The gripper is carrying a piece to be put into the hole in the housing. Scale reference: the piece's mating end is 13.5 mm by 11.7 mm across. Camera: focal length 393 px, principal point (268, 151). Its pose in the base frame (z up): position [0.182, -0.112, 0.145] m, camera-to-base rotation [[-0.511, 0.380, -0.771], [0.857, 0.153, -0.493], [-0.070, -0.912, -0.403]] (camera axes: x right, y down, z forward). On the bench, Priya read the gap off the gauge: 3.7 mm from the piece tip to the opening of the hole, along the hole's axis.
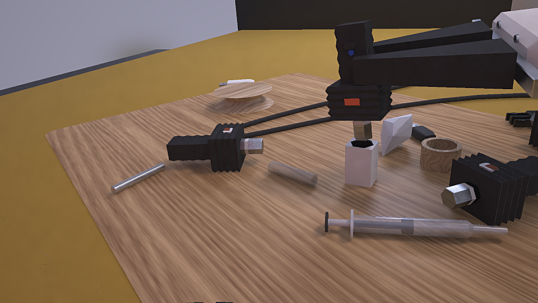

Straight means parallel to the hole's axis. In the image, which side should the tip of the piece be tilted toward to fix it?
Left

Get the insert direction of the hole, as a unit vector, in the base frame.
[0.00, 0.00, -1.00]

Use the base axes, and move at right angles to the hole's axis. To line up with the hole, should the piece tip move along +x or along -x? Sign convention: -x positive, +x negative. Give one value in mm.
-1.6

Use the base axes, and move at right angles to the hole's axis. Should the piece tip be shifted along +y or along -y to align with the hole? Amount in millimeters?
-y, 0.3 mm

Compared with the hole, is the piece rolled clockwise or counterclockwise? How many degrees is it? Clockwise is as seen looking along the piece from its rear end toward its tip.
0°

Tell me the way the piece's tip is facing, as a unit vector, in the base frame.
[0.00, 0.11, -0.99]
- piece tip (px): (363, 137)
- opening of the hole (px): (362, 143)
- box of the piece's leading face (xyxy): [354, 135, 371, 140]
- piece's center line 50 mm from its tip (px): (357, 69)
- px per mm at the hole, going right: 1.4
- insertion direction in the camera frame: [0.07, 0.91, 0.40]
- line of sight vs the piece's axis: 70°
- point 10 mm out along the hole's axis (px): (362, 130)
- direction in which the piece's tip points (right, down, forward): [0.17, 0.92, 0.35]
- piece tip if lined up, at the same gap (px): (362, 138)
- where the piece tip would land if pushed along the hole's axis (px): (363, 142)
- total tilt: 7°
